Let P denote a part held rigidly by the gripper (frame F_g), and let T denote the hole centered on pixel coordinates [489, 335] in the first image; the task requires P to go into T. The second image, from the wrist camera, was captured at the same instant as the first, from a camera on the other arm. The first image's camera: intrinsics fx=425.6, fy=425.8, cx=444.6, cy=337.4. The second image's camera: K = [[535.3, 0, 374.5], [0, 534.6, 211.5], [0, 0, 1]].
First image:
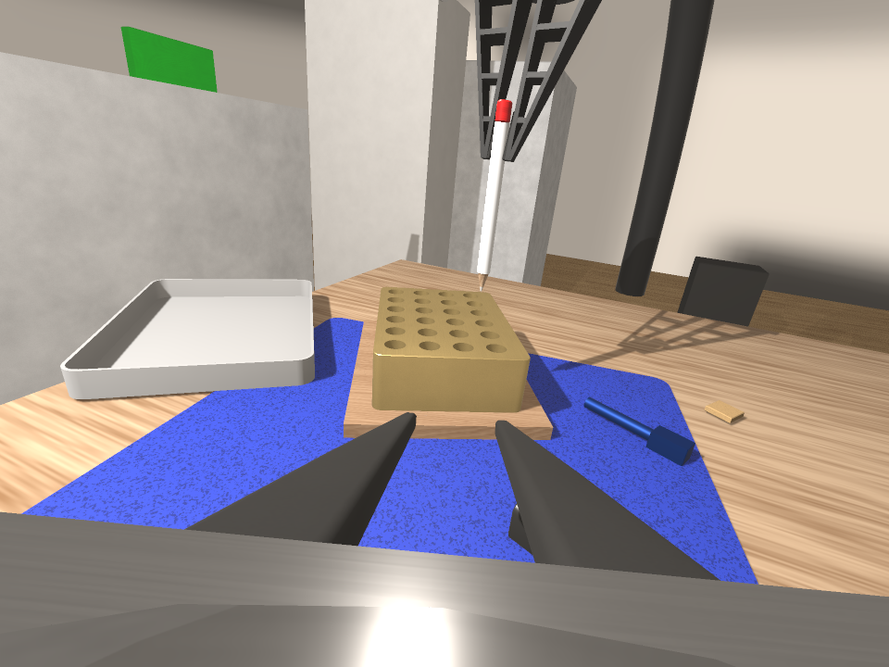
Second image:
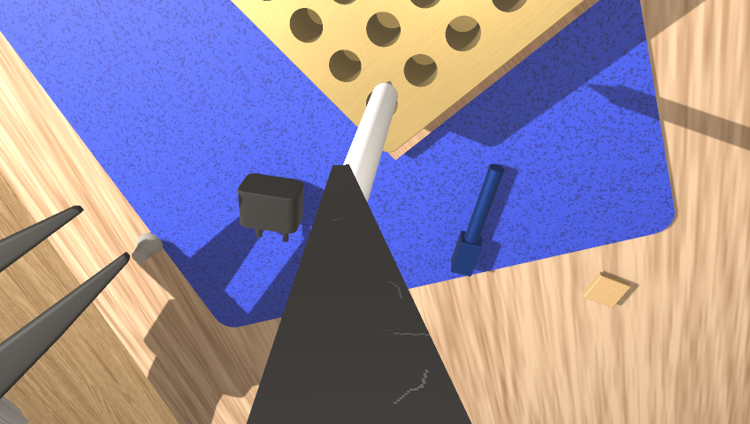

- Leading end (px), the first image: (481,291)
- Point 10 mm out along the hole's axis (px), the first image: (491,323)
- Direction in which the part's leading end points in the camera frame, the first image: [-0.09, 0.91, 0.40]
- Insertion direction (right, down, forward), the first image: [-0.09, 0.91, 0.40]
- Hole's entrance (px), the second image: (420,70)
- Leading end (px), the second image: (389,82)
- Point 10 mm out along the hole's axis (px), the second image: (418,78)
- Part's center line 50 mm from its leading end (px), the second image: (371,135)
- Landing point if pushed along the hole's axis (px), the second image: (399,54)
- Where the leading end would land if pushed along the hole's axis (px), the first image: (475,335)

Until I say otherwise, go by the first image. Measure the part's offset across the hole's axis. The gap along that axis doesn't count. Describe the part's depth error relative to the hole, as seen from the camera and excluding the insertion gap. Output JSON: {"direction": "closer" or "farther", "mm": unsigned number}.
{"direction": "closer", "mm": 5}

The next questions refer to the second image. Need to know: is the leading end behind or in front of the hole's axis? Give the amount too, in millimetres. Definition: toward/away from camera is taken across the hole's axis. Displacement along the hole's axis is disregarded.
In front, 5 mm

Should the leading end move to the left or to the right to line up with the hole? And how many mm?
Right, 12 mm

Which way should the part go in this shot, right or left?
It should go right.
